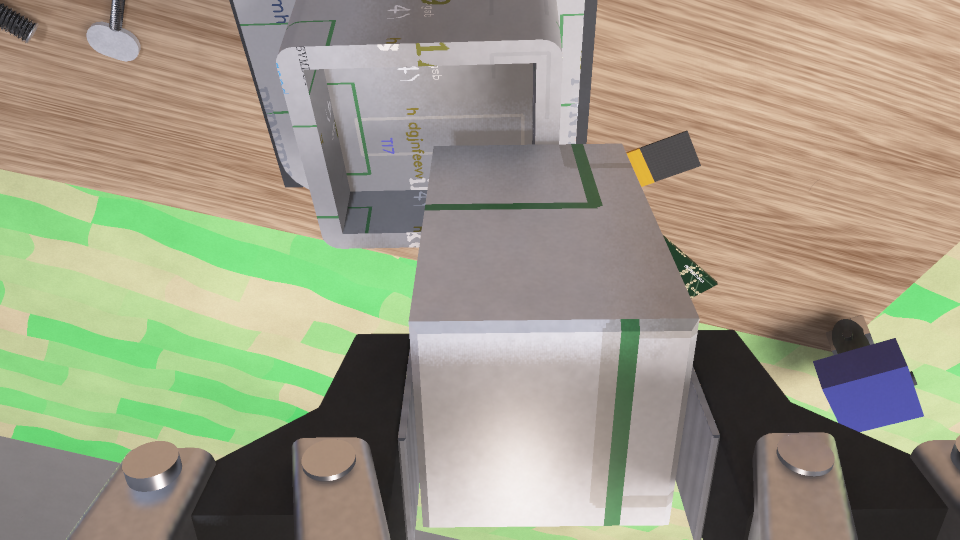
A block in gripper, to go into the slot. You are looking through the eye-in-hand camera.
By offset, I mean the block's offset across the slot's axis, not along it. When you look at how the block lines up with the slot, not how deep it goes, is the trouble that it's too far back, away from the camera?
Yes

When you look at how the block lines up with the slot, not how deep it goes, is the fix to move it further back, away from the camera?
No

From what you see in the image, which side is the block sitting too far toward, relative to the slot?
The right

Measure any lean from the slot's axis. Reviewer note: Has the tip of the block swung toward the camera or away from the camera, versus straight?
The tip has swung 18.1° away from the camera.

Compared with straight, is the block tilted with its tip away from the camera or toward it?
It's tilted with its tip away from the camera.
